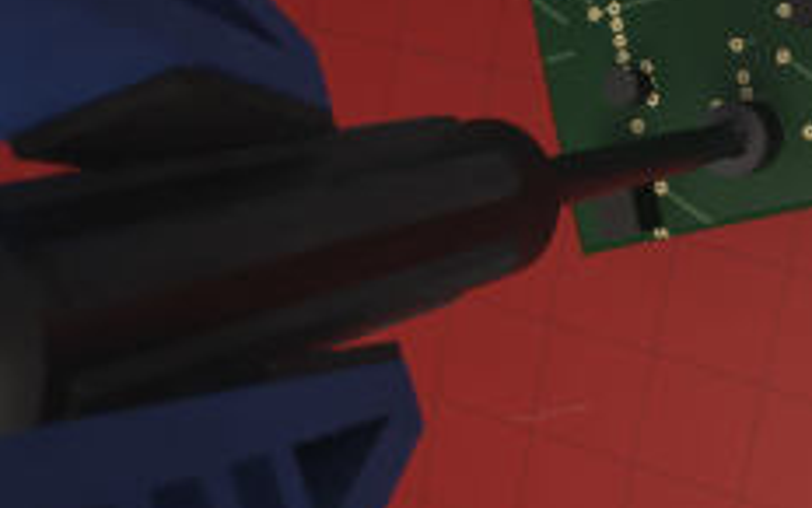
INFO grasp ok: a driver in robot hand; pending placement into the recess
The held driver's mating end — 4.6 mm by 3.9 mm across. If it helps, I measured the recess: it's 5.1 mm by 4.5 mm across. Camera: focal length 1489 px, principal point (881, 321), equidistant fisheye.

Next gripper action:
Swing the driver's tail end 2 deg toward the top of the picture, pivoting on its tip. Roll it 6 deg clockwise, as seen from its tail end. Then push it straight in.
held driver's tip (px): (721, 142)
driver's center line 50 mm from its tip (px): (510, 192)
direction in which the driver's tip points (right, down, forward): [0.25, -0.19, 0.95]
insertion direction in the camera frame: [0.26, -0.16, 0.95]
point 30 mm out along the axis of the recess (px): (621, 152)
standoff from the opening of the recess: 4.0 mm
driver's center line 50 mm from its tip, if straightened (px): (505, 170)
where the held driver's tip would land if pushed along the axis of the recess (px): (734, 140)
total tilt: 2 deg
